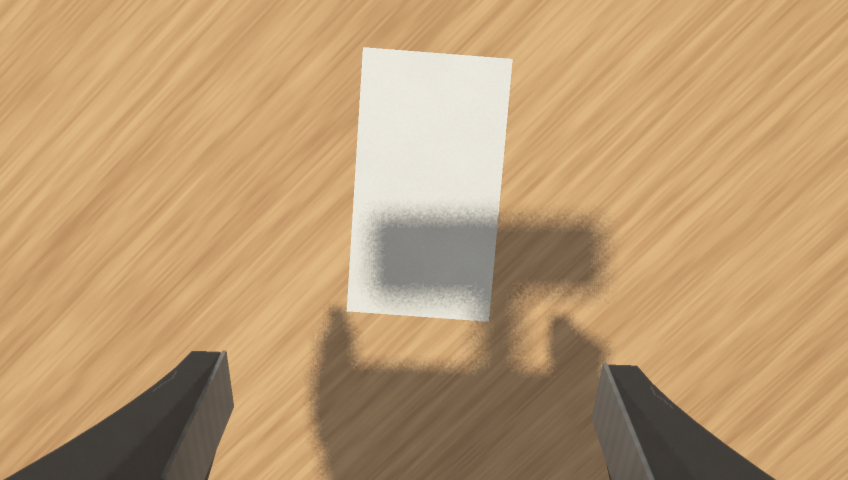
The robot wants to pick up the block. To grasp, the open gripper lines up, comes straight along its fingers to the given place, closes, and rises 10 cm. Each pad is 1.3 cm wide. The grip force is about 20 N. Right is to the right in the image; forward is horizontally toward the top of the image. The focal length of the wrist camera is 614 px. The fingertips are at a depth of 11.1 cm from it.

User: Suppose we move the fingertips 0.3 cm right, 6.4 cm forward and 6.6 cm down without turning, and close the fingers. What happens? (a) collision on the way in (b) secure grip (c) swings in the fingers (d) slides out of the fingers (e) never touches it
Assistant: e

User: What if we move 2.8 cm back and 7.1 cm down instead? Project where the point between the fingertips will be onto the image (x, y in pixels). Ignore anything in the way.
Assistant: (417, 391)
